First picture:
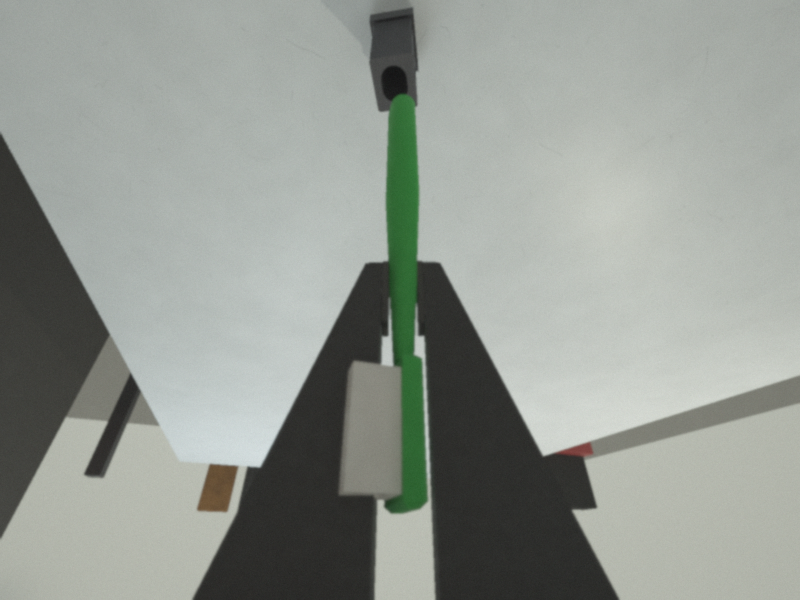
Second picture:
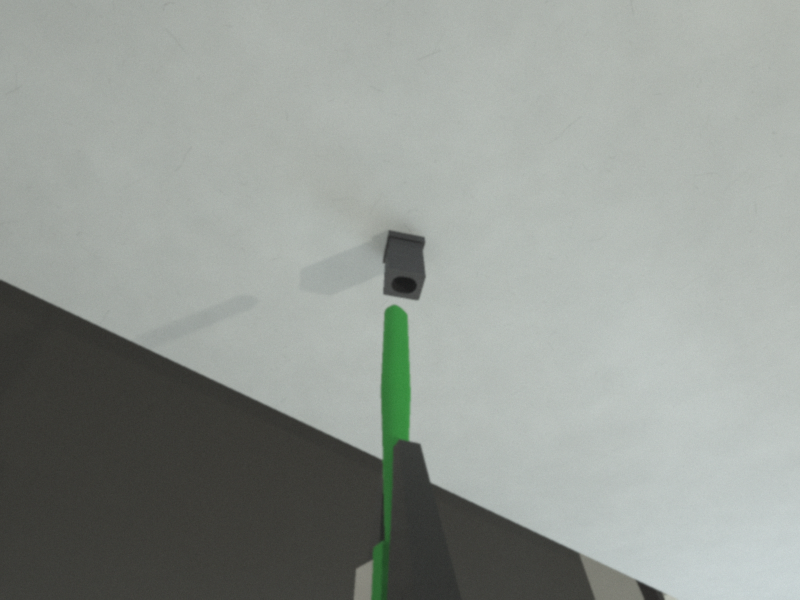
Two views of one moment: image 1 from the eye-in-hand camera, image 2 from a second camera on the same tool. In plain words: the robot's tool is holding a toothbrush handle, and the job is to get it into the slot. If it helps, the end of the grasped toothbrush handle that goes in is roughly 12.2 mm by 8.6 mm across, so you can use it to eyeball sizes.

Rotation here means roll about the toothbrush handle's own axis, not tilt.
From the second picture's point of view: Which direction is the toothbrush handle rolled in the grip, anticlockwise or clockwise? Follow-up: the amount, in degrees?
19 degrees clockwise

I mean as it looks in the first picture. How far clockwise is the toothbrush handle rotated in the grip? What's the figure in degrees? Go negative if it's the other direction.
+19
